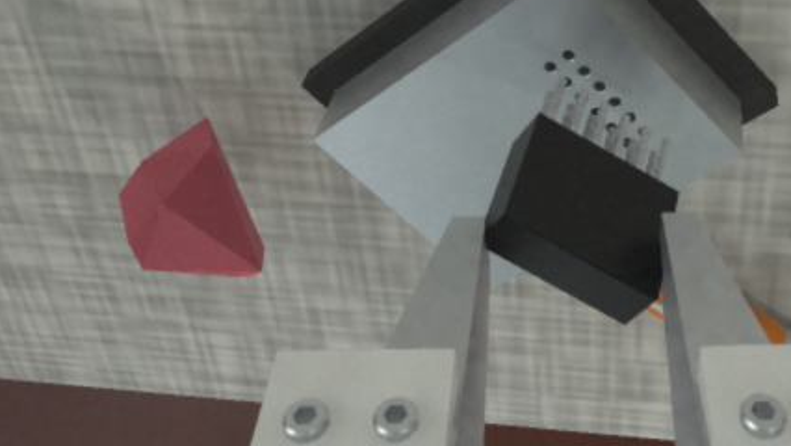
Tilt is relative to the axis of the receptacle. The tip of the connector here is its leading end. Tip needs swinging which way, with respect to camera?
Away from the camera.
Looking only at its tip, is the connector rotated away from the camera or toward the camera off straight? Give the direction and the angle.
Toward the camera, 7°
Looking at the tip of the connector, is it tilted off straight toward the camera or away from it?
Toward
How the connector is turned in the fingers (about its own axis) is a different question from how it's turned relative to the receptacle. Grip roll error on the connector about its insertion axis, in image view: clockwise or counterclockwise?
clockwise
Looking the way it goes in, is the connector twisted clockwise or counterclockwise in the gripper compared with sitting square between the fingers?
It's twisted clockwise in the gripper.
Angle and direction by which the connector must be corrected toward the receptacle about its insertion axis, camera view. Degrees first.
19° clockwise
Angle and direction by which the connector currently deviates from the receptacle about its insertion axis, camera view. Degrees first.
19° counterclockwise
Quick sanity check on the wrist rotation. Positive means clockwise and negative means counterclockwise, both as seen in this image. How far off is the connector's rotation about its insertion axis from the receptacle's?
-19°
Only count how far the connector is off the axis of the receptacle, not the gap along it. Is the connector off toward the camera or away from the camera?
toward the camera
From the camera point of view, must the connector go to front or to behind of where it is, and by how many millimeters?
To behind, 2 mm
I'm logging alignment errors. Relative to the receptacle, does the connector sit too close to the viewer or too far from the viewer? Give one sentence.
It sits too close to the viewer.
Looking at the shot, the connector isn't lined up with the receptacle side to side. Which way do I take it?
Left
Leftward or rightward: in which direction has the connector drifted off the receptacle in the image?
Rightward
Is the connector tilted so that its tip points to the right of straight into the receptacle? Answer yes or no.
yes
